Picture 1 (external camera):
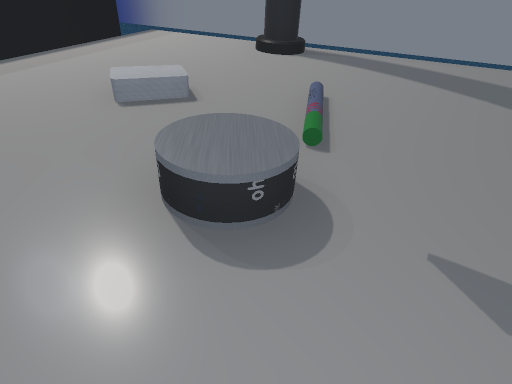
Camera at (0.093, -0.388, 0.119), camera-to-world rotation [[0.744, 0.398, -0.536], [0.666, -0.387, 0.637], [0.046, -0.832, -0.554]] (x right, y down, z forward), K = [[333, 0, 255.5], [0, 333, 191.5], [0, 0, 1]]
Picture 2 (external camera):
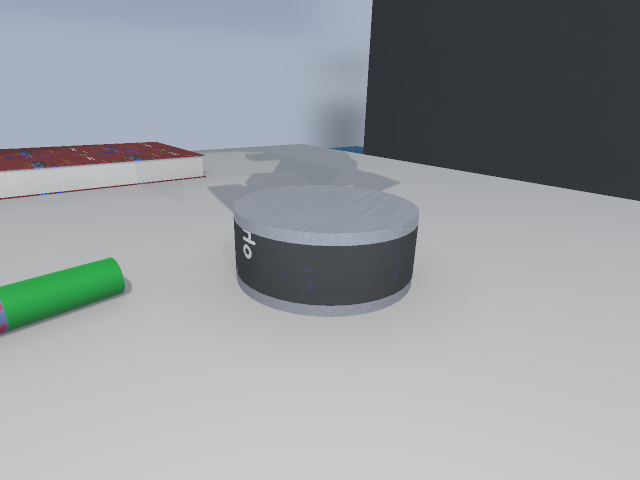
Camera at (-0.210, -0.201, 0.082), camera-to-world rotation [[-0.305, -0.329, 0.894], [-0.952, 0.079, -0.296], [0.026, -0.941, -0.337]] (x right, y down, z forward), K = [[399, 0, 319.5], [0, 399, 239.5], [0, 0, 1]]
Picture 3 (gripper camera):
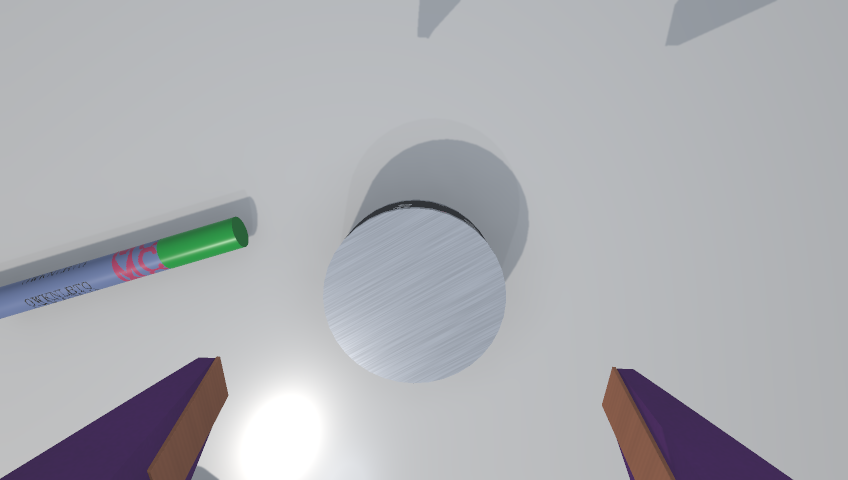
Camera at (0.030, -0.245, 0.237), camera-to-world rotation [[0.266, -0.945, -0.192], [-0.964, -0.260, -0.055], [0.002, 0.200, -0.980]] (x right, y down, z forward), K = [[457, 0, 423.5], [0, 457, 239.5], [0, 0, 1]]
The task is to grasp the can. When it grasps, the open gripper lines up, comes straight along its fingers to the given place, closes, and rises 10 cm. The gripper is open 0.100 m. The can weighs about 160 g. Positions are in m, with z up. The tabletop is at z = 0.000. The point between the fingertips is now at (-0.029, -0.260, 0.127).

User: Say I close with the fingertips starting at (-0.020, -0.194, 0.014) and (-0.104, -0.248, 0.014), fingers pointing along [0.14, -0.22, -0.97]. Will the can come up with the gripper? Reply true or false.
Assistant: false
